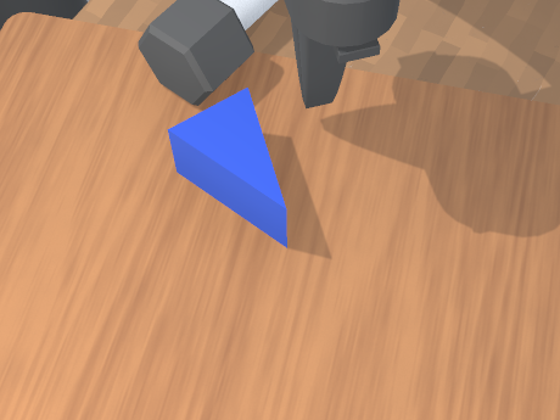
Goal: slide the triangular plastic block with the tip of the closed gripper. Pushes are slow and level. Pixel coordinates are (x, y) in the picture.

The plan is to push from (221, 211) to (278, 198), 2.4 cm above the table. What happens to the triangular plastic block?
It slides, and turns counterclockwise by about 30° (seen from above).
